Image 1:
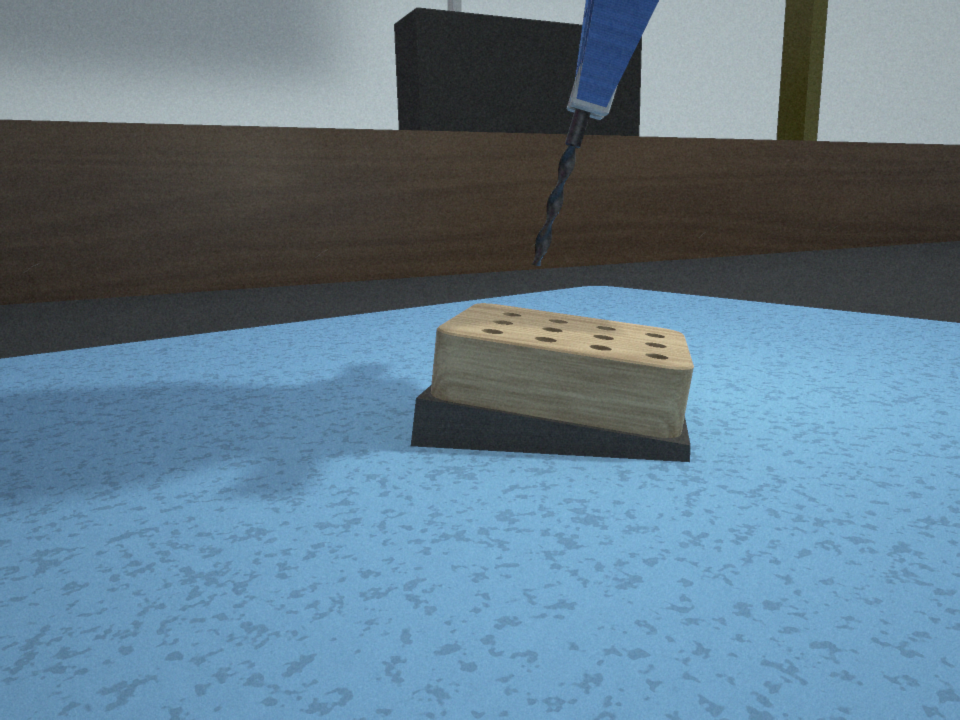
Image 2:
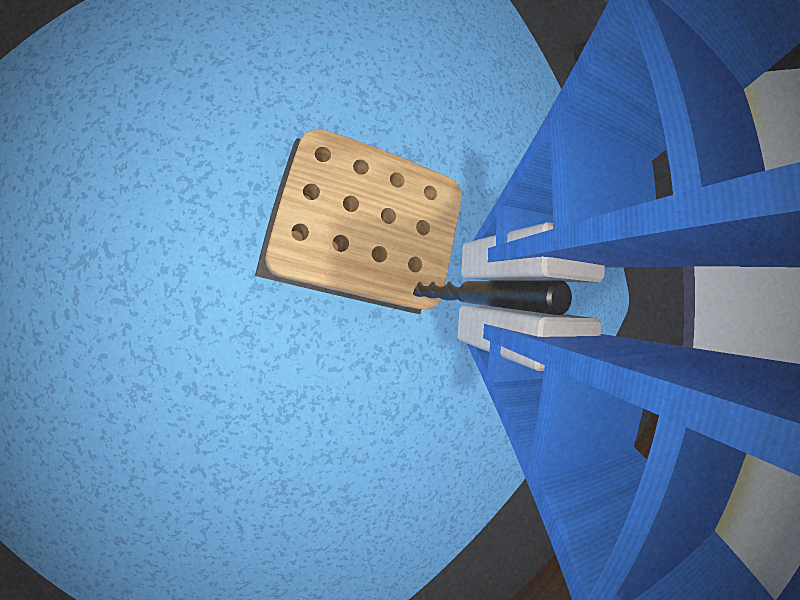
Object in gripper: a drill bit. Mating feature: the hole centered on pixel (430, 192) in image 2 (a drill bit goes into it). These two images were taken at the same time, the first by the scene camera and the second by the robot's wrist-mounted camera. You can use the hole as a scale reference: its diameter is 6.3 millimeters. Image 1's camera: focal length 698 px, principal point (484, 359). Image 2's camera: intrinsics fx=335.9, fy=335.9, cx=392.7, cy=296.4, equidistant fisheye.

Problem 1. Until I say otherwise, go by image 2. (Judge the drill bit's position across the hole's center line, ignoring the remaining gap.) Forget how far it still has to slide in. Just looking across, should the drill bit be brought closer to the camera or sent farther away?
farther away
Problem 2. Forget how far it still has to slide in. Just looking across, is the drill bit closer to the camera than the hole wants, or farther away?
closer
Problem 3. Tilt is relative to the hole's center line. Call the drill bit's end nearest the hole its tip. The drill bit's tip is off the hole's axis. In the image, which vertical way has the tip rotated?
Down
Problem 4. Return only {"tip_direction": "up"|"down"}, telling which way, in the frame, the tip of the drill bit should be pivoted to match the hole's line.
{"tip_direction": "up"}
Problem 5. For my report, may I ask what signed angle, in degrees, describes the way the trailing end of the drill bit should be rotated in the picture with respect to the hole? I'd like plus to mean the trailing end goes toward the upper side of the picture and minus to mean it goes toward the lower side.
-3°
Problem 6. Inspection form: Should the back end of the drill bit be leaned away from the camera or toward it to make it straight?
The back end should be leaned 9° away from the camera.
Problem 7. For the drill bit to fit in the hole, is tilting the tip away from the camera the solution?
No
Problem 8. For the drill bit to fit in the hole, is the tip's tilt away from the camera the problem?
Yes
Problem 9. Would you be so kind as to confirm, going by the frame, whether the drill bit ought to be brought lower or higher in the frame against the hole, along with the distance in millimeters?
Higher, 34 mm
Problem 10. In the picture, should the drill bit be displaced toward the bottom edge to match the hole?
No
